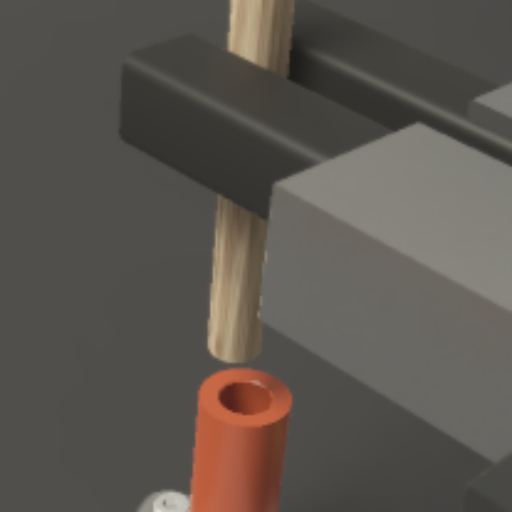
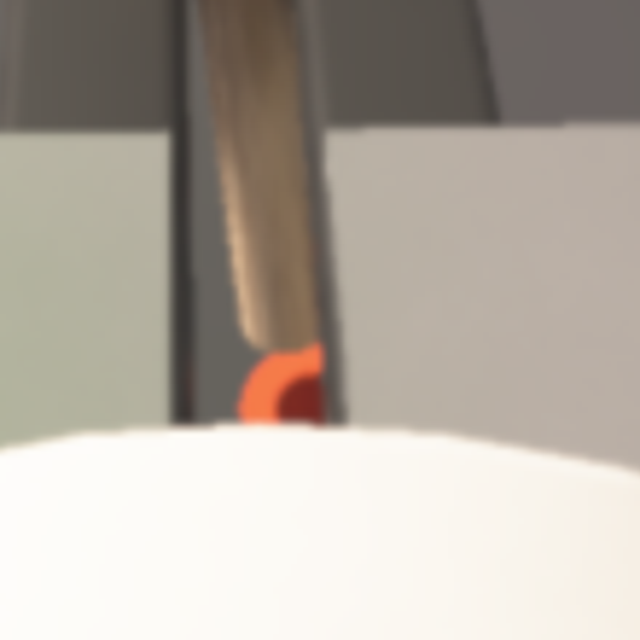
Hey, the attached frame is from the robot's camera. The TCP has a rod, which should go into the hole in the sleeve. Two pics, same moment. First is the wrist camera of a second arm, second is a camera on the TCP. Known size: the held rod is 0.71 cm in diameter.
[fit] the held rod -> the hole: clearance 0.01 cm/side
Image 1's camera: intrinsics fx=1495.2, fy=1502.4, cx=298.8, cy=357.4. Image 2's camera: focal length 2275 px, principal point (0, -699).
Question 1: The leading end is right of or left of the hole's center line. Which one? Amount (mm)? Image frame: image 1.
2.2 mm left

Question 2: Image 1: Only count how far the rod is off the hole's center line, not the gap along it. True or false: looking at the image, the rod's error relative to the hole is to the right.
False

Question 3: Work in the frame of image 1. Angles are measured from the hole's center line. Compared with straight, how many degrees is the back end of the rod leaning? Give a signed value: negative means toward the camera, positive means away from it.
-2.6°

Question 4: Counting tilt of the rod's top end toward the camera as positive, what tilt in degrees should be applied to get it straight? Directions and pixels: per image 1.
-2.6°

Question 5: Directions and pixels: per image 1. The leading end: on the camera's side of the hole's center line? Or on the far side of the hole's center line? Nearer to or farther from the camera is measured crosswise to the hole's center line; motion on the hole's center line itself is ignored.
camera's side

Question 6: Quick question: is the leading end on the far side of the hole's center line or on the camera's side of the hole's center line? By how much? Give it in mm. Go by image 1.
1.1 mm to the camera's side

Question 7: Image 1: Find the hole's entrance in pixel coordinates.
(245, 396)

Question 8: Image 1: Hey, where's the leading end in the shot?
(234, 346)

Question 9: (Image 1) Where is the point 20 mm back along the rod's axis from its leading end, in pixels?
(244, 221)

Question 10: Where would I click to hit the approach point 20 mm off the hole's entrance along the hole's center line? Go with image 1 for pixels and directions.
(258, 276)

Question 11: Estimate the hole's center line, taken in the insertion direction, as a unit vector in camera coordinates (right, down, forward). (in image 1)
[-0.10, 0.80, 0.59]

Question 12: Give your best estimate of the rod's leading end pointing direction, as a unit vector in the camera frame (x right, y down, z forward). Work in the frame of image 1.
[-0.09, 0.77, 0.63]

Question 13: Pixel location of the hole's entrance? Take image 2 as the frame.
(322, 409)

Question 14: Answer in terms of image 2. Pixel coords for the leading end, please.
(287, 318)

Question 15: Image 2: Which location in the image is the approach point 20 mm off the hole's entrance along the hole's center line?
(309, 227)

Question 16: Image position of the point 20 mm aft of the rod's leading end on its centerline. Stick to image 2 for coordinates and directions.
(262, 133)

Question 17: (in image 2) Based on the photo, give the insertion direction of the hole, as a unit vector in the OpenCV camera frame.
[0.11, 0.91, 0.41]

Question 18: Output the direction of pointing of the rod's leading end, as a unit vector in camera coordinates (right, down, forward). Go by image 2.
[0.15, 0.89, 0.43]

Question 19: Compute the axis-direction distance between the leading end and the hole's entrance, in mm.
9.2

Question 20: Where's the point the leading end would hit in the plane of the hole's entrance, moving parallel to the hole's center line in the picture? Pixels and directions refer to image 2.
(293, 400)

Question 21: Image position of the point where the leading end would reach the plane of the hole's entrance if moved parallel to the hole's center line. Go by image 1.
(229, 400)
